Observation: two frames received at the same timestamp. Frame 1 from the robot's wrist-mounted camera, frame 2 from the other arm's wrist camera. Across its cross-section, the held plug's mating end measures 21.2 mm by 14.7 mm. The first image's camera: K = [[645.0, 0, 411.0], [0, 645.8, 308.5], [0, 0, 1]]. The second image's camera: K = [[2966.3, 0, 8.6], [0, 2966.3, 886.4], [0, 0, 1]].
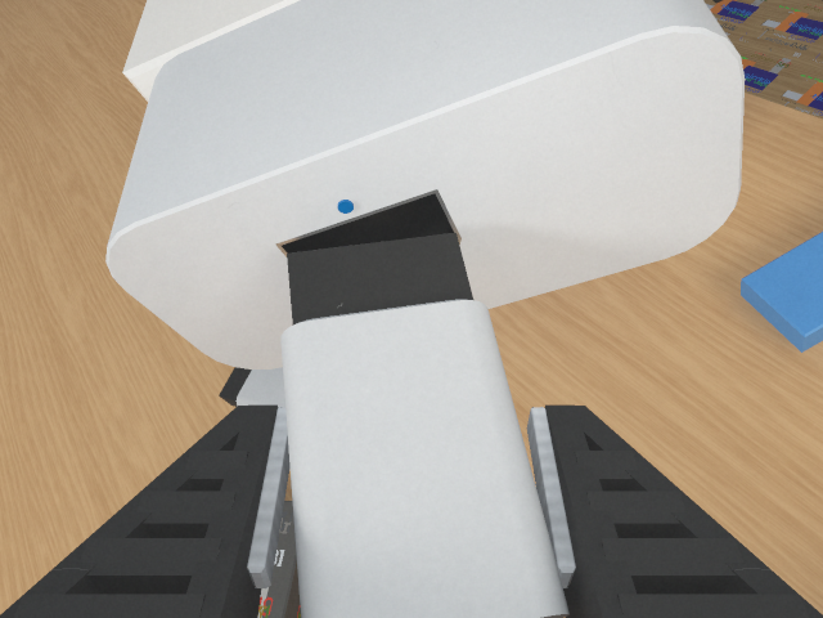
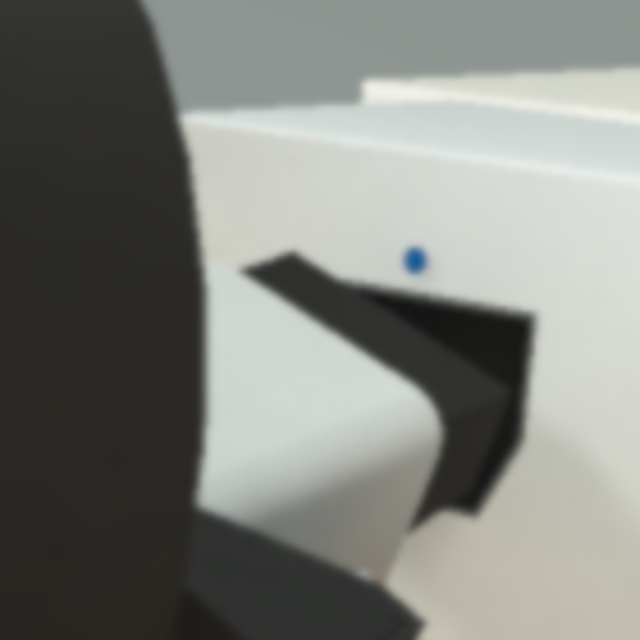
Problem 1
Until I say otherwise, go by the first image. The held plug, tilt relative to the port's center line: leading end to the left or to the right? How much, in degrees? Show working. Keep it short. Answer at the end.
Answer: Leading end at (374, 275)
30 mm back along its center line: (411, 497)
If it were straight, that would be at (384, 492)
The difference has a component of 26.9 px to the right
At about 9.26 px/mm, that's 26.9 / 9.26 = 2.9 mm
Its tail end leans asin(2.9 / 30) = 6° that way, so its leading end points to the left
Answer: 6° left

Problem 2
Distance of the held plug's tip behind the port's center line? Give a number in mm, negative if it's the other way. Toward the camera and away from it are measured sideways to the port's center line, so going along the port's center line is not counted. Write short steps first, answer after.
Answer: The first image: leading end at (374, 275), port at (379, 255)
The second image: leading end at (371, 401), port at (404, 396)
Let g be the gap along the axis, d the offset away from the first image's camera, and s the offset to the right in the first image
s ≈ -0.8 mm
In the first image it looks 2.5 mm out along the axis: 0.75 g + 0.67 d = 2.5
In the second image it looks 0.0 mm across the axis (down is positive): 0.78 d + 0.63 s = 0.0
Solving: g = 2.8 mm, d = 0.6 mm
Answer: 0.6

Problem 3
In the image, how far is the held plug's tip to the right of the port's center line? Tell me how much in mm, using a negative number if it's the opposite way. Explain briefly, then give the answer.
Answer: Leading end at (374, 275), port at (379, 255)
Gap along the axis ≈ 2.9 mm
Pushed straight in, it lands at (373, 258)
Its miss has a component of 5.7 px to the left
Scale that way ≈ 7.35 px/mm
Offset = 5.7 / 7.35 = 0.8 mm
Answer: -0.8

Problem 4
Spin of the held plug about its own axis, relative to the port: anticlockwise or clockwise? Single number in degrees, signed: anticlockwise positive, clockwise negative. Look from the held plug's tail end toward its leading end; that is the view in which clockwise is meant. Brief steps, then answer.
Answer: Across its leading end, its midline runs from (294, 285) to (451, 265)
Matched to the port, that would run from (304, 300) to (448, 248)
So it's rolled about 22° clockwise
Answer: -22

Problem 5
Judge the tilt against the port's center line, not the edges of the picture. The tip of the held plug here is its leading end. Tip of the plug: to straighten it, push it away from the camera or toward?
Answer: Away
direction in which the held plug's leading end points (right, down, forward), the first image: [-0.17, -0.84, 0.51]
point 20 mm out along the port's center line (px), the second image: (237, 424)
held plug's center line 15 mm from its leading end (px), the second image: (253, 450)
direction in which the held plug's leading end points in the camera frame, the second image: [0.65, -0.35, 0.67]
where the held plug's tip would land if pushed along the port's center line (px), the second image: (394, 397)
